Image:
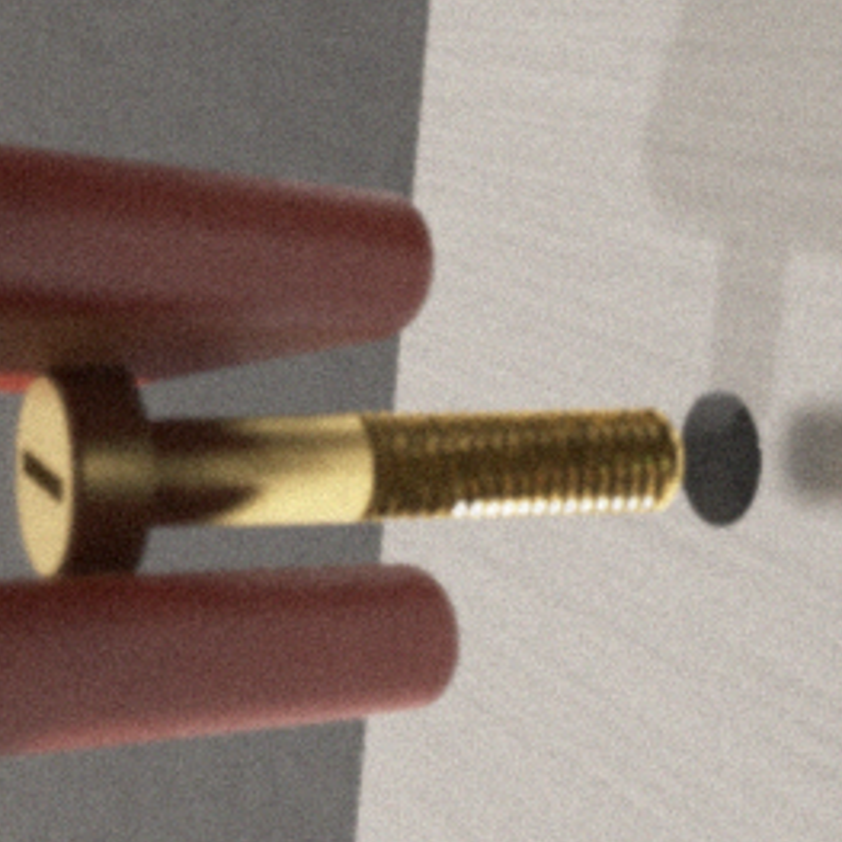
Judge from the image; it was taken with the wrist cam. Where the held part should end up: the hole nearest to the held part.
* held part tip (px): (654, 459)
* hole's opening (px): (718, 458)
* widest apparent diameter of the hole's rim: 138 px
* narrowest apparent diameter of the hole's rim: 83 px
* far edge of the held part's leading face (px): (624, 460)
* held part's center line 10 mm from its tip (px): (326, 468)
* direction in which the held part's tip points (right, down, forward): [0.96, -0.03, 0.27]
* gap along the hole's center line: 2.5 mm
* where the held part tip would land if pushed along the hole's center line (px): (732, 457)
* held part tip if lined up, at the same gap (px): (641, 460)

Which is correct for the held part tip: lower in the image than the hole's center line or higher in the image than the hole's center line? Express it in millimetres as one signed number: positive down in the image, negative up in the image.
0.0

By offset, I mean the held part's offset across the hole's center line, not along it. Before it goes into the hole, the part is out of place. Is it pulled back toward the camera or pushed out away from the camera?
Pulled back

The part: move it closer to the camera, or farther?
Farther
